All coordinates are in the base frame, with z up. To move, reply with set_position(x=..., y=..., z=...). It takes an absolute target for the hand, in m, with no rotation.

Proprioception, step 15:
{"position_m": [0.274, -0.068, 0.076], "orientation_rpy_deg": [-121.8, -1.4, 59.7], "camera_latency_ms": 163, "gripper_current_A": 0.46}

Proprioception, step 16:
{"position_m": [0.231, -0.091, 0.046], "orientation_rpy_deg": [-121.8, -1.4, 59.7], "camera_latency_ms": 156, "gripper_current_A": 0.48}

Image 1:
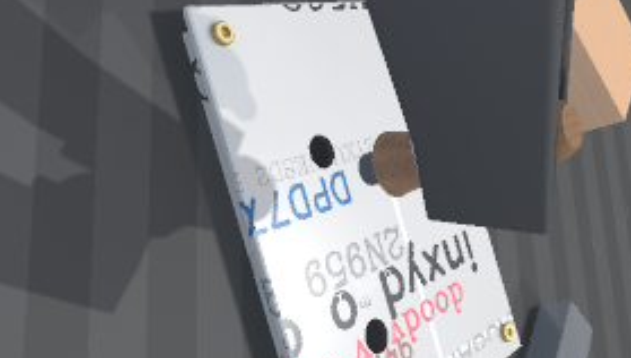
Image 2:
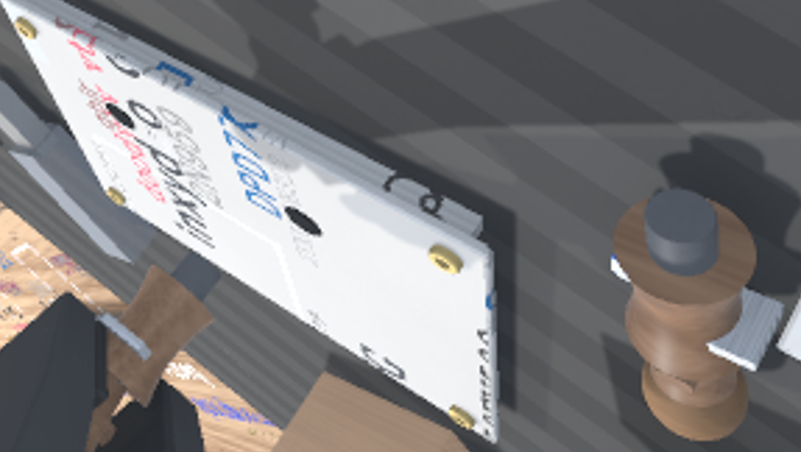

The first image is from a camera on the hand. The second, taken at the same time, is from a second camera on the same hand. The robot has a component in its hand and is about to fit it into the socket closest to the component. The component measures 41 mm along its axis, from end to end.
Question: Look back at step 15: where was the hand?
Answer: [0.274, -0.068, 0.076]
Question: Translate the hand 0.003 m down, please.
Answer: set_position(x=0.231, y=-0.091, z=0.043)
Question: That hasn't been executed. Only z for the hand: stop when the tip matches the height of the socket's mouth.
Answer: set_position(x=0.231, y=-0.091, z=0.031)
